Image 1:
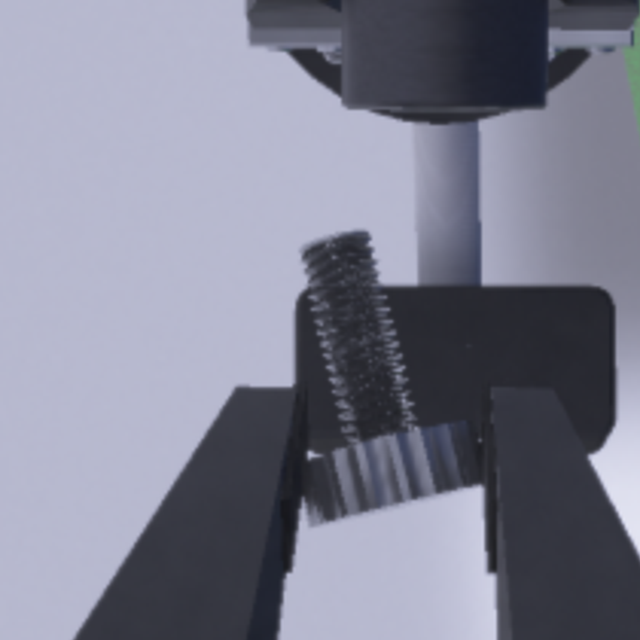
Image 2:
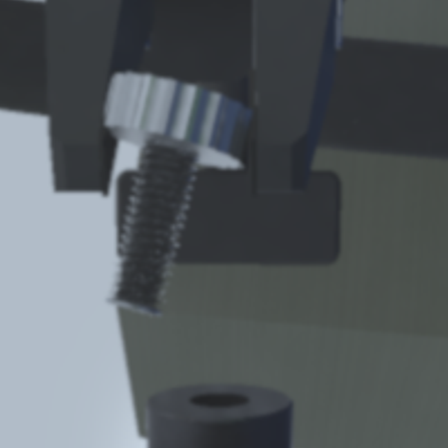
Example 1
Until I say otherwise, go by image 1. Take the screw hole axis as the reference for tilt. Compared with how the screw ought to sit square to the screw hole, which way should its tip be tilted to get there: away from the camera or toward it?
Toward it

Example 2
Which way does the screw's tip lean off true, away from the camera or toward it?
Away

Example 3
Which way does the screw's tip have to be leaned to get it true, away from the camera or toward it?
Toward

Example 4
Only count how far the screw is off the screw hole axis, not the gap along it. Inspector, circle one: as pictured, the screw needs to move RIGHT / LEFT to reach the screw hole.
Right

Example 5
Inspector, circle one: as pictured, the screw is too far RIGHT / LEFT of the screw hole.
Left

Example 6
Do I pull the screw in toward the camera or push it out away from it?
Pull it in toward the camera, 4.3 mm.

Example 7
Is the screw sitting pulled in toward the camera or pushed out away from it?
Pushed out away from the camera, 4.3 mm.

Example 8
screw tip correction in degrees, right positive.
14

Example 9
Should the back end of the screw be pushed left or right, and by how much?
Left, 14°
